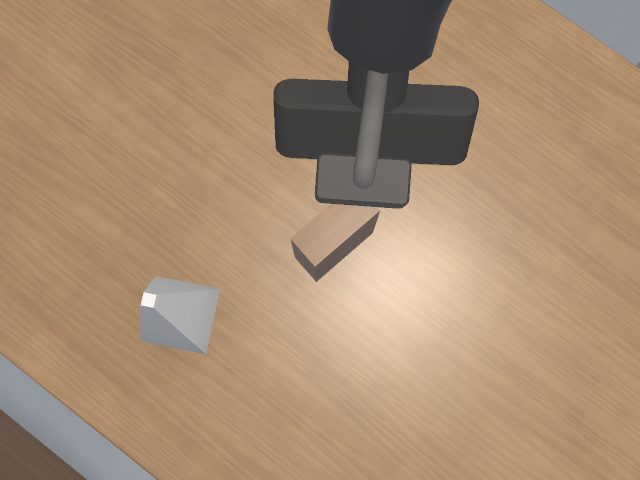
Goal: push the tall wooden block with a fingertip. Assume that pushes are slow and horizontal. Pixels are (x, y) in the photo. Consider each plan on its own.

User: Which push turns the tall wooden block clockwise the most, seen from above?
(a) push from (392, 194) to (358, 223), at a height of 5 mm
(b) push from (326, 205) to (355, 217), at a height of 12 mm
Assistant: (b)

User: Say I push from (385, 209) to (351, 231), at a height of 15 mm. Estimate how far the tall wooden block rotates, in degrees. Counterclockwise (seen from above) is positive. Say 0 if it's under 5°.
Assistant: 0
